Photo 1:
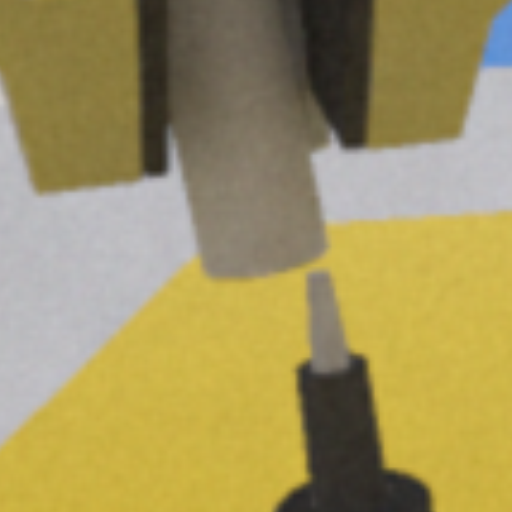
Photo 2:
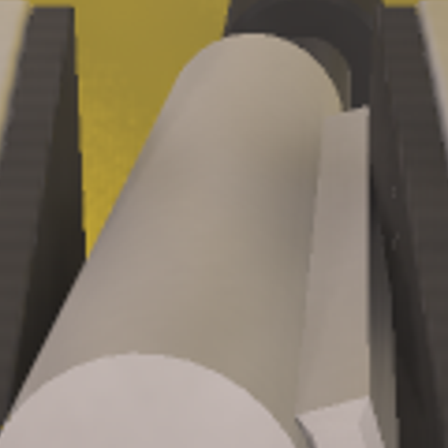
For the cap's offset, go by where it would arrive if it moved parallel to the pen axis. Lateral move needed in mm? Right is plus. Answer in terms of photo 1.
4.1 mm
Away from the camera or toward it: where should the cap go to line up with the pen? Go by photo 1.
Toward it
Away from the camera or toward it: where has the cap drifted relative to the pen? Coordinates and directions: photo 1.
Away from it
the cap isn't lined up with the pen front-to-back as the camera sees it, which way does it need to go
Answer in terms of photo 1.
forward, toward the camera
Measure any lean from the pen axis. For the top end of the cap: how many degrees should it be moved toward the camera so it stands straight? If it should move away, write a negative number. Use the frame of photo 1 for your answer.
+3°
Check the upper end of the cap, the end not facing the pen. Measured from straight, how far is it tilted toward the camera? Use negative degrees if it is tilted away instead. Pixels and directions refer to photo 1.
-3°
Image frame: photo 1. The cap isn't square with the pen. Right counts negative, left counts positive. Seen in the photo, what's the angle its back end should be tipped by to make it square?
-3°
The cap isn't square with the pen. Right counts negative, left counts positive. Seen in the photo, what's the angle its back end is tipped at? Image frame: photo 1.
3°
